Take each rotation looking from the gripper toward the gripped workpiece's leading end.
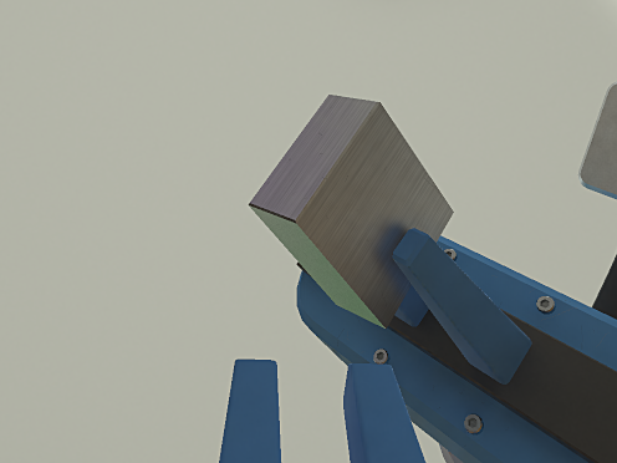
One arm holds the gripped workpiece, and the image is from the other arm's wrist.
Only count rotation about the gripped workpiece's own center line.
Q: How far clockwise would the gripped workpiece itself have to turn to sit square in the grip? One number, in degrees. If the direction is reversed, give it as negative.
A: -6.2
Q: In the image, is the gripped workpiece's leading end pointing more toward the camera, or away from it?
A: toward
